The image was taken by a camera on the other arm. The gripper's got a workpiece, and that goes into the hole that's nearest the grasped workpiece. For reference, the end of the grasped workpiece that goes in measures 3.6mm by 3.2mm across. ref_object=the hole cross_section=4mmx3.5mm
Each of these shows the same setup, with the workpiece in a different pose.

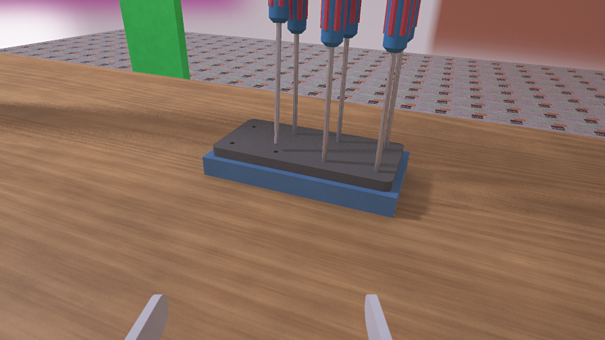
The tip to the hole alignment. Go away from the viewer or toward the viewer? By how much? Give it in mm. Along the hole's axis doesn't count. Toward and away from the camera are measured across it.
2.8 mm toward
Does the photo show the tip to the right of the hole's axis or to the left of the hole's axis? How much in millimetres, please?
0.1 mm right
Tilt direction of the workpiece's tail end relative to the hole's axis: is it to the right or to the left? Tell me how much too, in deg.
2° right
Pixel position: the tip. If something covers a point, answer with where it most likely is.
[276, 143]
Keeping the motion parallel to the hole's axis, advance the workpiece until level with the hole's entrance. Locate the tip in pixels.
[276, 150]
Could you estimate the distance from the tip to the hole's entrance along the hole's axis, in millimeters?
5.6

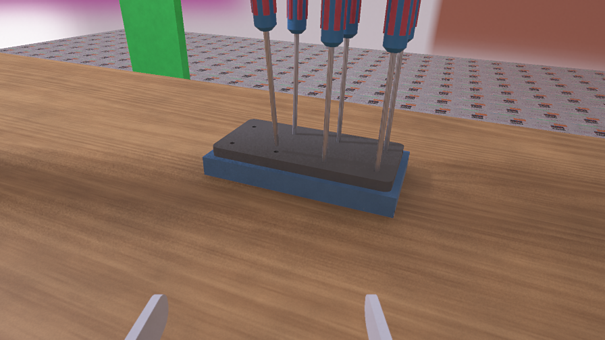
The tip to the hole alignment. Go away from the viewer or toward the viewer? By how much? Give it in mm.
1.3 mm toward
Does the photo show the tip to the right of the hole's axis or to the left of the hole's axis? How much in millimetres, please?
0.5 mm right
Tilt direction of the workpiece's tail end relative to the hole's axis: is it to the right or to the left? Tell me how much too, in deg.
4° left
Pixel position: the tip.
[276, 145]
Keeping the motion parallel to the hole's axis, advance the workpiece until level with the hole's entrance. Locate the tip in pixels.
[276, 150]
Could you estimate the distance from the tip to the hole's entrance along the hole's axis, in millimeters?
4.7

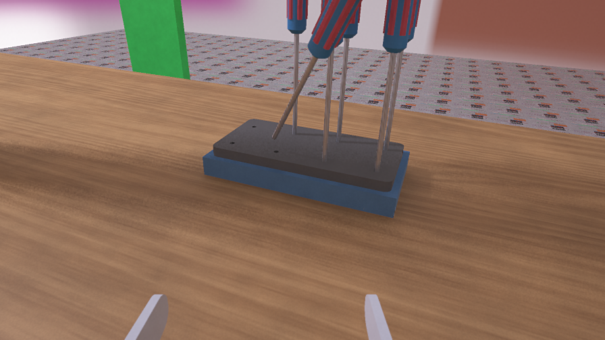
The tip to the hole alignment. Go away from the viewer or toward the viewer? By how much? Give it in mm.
1.5 mm toward
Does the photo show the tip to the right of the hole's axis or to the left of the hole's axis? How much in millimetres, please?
1.7 mm left
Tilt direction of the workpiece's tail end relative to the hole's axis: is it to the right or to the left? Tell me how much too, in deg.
17° right
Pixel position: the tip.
[273, 137]
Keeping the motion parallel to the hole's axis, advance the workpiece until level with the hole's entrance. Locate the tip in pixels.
[274, 150]
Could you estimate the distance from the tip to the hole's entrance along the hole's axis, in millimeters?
10.7

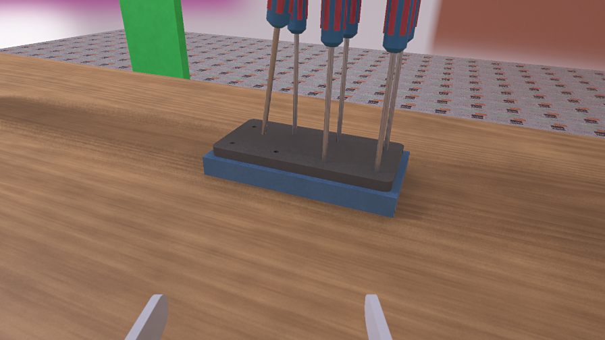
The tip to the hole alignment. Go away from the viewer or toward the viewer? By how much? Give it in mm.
3.2 mm toward
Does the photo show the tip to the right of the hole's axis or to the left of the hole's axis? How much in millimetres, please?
9.2 mm left
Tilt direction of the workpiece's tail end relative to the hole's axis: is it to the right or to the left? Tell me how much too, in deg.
7° right
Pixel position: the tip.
[263, 133]
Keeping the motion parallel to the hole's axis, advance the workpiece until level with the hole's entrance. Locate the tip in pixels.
[264, 149]
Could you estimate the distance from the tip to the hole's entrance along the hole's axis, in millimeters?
13.1

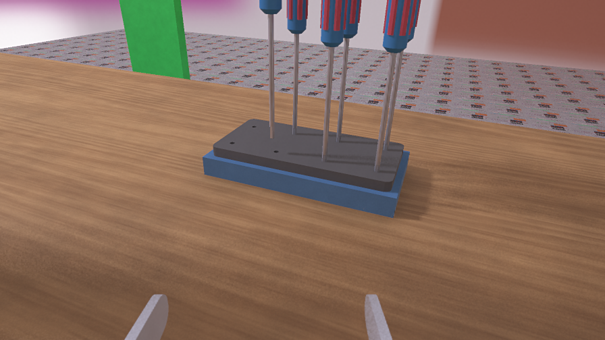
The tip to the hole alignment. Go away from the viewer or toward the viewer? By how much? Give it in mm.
1.6 mm away
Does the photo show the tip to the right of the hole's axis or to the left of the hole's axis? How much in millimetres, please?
2.9 mm left
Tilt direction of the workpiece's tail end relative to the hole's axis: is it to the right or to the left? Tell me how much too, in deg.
0°
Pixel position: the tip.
[272, 137]
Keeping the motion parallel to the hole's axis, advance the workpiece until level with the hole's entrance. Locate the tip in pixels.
[272, 152]
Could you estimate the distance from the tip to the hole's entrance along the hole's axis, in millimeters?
12.0

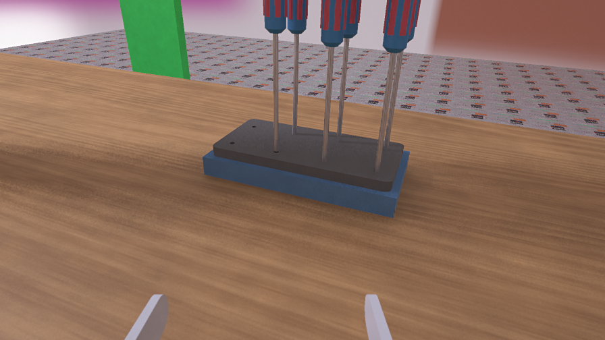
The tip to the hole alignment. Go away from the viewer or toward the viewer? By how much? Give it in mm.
0.0 mm
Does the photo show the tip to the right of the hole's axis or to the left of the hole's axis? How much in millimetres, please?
0.0 mm
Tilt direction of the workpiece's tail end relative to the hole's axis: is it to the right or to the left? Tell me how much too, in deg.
0°
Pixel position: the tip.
[276, 150]
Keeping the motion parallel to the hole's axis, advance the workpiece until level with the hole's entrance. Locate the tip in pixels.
[276, 151]
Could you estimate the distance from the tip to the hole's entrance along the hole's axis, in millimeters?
0.6
